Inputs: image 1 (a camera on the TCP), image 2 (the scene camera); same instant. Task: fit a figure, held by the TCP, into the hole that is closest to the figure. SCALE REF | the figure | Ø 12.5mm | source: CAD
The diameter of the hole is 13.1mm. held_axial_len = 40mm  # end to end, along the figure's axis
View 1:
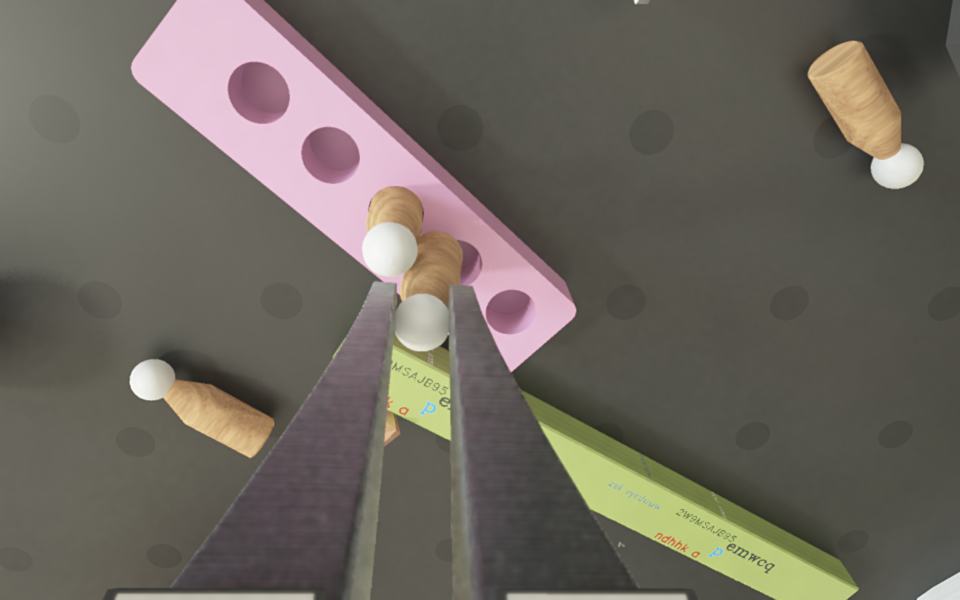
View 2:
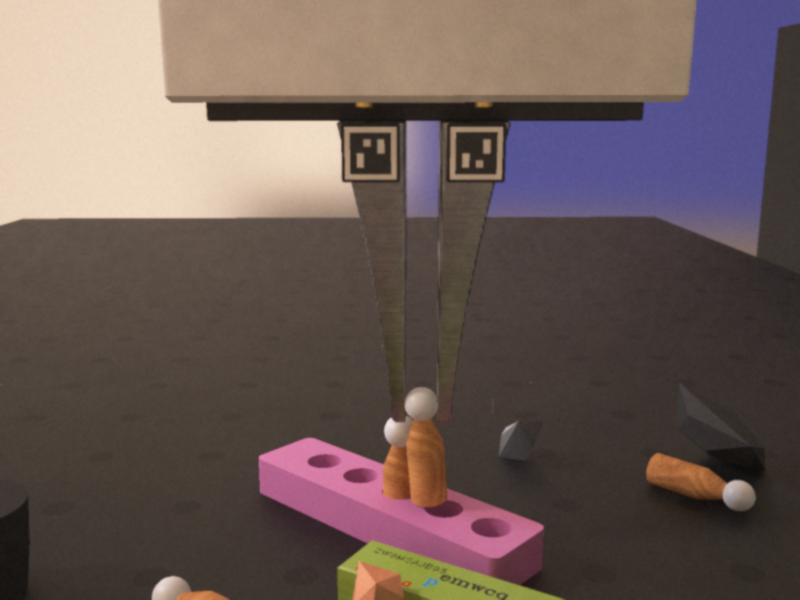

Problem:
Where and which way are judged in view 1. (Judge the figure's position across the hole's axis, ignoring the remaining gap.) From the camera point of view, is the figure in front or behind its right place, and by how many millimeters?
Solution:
In front, 4 mm
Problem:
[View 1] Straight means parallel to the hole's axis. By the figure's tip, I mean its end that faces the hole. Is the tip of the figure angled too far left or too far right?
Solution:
Too far right
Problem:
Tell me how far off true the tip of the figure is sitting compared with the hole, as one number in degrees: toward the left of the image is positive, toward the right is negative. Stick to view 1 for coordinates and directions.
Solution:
-5°
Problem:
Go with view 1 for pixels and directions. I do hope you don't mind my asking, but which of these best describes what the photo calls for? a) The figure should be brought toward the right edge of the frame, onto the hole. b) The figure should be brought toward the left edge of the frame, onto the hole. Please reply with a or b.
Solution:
a
